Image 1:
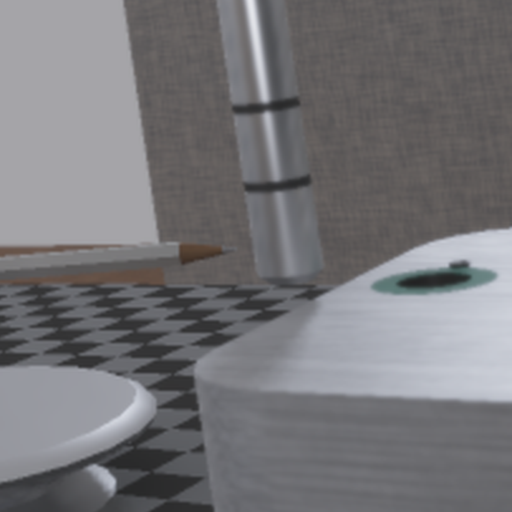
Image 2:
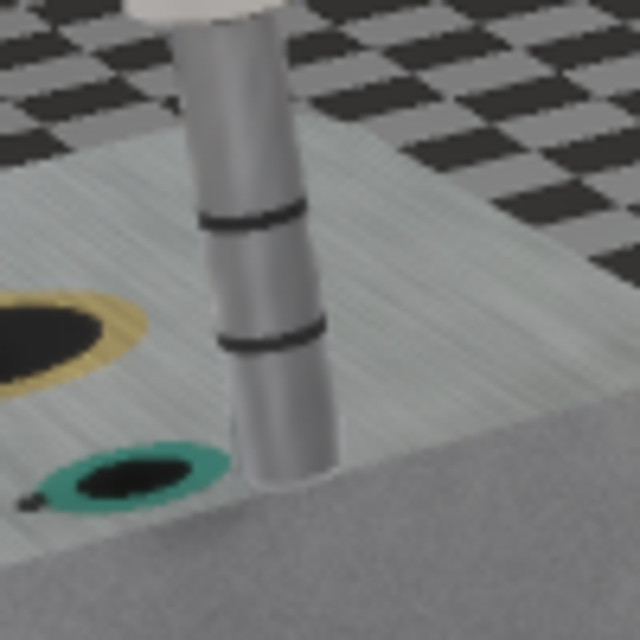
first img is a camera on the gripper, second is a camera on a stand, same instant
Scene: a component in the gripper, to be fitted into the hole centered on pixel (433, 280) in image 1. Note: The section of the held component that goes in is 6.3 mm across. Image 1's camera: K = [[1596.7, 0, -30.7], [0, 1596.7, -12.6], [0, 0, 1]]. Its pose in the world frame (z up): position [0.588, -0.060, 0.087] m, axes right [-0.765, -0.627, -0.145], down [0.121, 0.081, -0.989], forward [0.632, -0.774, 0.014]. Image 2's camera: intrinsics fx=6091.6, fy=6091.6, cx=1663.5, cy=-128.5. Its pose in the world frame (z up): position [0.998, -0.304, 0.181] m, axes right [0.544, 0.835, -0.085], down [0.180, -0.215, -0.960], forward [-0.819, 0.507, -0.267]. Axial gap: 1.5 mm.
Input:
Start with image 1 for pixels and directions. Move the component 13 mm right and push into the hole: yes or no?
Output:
Yes. It's already straight, so go ahead.
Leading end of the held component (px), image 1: (291, 280)
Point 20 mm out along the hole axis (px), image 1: (402, 70)
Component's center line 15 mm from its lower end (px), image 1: (268, 125)
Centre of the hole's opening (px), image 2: (133, 478)
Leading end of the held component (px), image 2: (294, 478)
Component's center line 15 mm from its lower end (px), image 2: (257, 239)
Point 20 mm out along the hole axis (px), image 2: (82, 164)
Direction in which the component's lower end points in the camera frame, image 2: [0.08, 0.96, 0.27]
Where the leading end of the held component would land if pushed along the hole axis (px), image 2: (298, 501)
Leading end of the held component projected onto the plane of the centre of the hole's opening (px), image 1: (294, 295)
